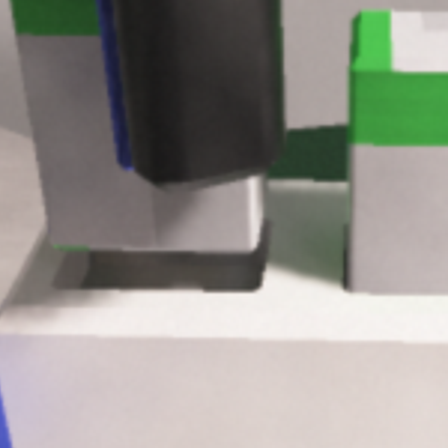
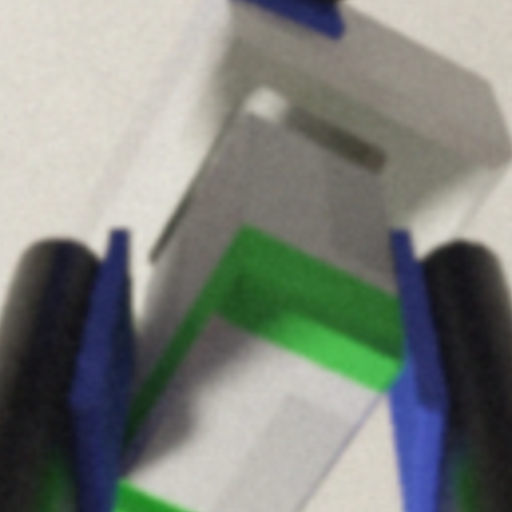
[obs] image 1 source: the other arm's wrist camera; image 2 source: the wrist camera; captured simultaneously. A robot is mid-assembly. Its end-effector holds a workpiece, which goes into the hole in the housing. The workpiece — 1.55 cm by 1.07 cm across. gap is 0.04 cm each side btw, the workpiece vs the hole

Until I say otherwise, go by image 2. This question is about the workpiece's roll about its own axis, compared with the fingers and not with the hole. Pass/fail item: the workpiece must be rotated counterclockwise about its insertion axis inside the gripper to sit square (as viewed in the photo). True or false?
True

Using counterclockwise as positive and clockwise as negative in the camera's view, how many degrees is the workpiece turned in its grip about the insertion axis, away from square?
-28.5°

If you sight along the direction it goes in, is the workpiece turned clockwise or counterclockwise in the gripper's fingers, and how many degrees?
Clockwise, 28.5 degrees
